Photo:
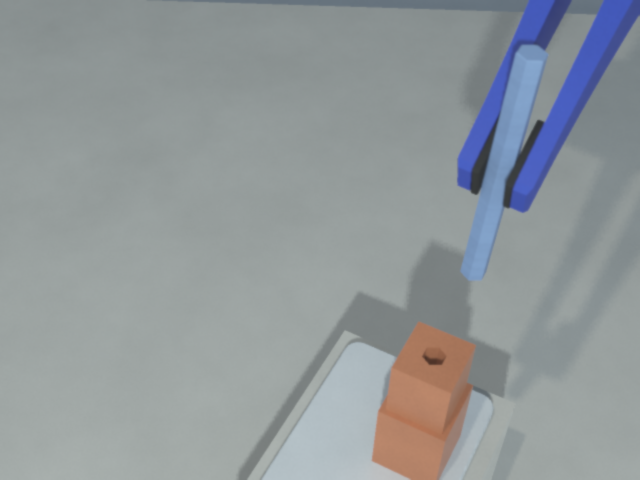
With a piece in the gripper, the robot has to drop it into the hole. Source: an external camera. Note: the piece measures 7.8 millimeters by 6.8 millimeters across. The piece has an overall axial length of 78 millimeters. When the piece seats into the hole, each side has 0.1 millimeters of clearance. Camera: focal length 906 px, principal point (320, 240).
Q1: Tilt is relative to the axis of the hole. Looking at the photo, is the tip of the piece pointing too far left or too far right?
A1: It's pointing too far left.
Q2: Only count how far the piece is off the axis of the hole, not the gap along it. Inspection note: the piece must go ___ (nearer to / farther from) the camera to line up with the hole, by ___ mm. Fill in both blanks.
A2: Nearer to, 5 mm
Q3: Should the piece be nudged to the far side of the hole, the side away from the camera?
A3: No
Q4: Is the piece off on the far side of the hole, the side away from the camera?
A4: Yes
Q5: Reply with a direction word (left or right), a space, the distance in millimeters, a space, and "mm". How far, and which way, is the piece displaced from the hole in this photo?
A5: right 6 mm
